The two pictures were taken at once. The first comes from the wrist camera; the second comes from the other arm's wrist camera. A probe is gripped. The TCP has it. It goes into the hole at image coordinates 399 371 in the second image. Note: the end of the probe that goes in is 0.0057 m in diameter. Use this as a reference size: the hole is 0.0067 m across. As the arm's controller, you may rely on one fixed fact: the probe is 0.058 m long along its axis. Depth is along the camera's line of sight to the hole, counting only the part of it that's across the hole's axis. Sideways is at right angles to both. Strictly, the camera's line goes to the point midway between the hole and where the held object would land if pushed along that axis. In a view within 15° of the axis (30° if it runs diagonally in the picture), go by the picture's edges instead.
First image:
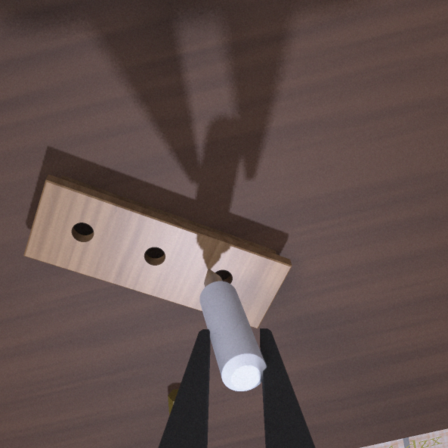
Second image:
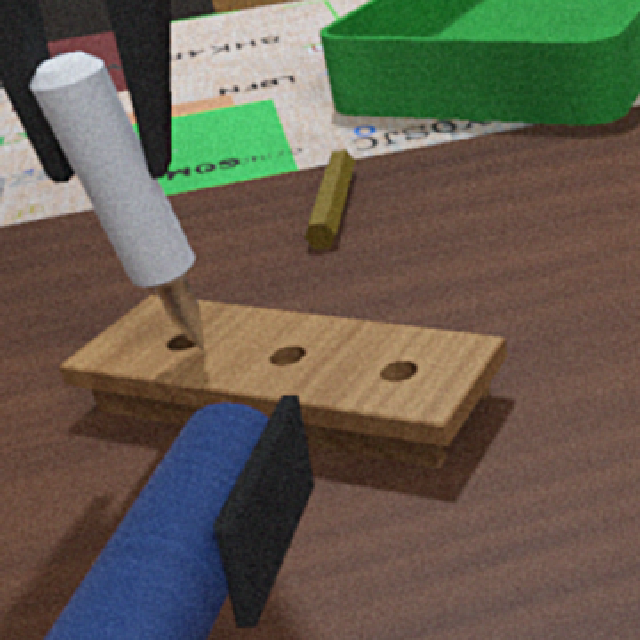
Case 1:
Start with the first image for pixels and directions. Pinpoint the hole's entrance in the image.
[82, 232]

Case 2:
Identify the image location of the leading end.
[208, 269]

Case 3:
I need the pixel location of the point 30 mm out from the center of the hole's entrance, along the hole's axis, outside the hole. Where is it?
[68, 285]

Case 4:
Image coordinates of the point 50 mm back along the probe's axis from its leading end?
[239, 359]

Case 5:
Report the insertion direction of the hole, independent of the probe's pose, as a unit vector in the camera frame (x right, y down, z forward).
[-0.08, -0.55, 0.83]

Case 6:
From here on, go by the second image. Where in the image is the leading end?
[202, 348]

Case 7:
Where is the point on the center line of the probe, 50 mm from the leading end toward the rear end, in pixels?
[83, 106]

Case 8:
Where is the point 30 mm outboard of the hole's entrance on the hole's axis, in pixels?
[369, 219]

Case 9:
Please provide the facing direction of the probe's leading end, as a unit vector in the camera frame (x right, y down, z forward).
[0.19, 0.81, 0.55]

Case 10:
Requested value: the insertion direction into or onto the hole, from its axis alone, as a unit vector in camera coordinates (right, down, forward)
[0.08, 0.86, 0.50]

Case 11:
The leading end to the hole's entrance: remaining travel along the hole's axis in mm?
0.2 mm

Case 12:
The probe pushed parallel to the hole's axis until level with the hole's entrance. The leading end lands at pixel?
[202, 349]

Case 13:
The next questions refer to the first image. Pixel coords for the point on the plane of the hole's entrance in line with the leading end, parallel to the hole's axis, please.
[208, 269]

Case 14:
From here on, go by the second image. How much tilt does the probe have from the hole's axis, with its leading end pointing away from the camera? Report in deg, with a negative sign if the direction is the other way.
1.7

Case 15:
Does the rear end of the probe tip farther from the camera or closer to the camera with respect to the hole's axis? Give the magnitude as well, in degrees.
closer, 1.7 degrees

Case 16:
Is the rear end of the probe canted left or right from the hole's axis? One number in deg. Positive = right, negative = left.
-7.4

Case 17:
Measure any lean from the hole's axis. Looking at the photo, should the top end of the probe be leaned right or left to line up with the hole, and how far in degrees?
Right, 7.4°

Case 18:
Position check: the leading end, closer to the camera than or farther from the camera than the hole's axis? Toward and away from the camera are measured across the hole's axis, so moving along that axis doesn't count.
farther

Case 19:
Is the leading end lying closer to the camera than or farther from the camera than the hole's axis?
farther

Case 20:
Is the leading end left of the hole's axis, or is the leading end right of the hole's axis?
left

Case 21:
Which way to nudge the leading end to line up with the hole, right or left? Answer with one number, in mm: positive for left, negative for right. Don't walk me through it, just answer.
-32.5
